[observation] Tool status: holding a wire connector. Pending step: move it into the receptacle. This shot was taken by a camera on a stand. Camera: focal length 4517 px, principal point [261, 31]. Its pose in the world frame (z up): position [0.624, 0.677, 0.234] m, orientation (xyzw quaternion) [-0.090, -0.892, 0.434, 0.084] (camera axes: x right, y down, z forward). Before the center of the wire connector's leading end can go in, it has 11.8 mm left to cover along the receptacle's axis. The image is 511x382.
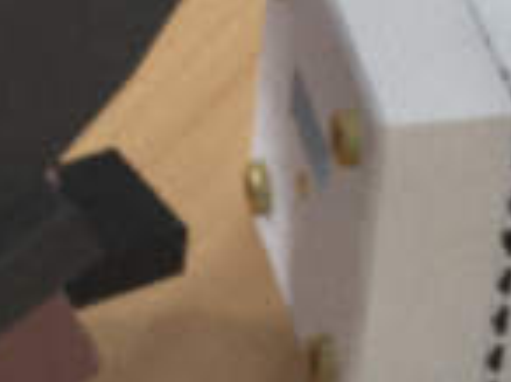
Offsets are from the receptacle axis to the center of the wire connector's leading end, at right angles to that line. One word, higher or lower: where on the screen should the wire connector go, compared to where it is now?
higher
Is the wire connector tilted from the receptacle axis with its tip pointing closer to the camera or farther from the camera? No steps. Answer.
Farther
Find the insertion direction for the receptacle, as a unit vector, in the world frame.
[-1.00, 0.00, 0.00]
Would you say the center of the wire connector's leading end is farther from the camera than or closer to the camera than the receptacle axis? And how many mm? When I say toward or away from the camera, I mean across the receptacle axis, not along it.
Farther, 4.7 mm
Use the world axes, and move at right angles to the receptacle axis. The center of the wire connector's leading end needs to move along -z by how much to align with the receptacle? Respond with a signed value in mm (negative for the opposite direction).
-6.6
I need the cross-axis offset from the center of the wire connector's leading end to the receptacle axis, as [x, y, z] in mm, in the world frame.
[0.0, 0.5, 6.6]
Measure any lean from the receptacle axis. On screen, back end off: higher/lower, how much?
Lower, 11°
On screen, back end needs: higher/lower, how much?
Higher, 11°
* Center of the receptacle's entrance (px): [310, 131]
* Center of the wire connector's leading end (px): [151, 208]
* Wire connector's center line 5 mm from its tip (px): [95, 227]
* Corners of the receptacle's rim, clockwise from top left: [294, 59], [331, 153], [325, 204], [289, 109]
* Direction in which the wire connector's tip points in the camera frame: [0.84, -0.27, 0.47]
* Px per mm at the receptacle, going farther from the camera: 3.1
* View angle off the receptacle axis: 76°
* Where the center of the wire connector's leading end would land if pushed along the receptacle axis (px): [301, 193]
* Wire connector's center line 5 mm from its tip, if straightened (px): [87, 214]
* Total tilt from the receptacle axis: 19°
